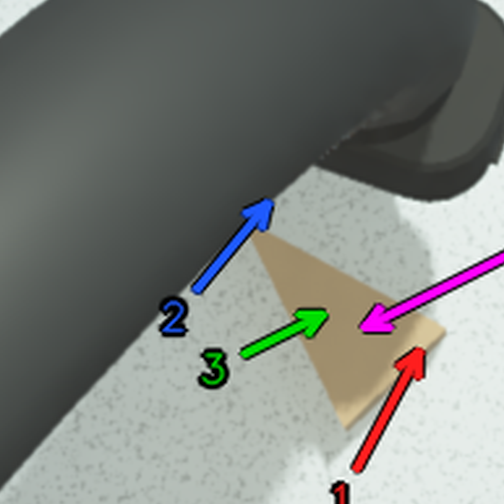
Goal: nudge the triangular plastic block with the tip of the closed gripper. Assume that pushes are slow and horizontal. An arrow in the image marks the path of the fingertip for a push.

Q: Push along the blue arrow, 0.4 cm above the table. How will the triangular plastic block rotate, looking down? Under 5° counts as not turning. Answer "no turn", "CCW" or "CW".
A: CW
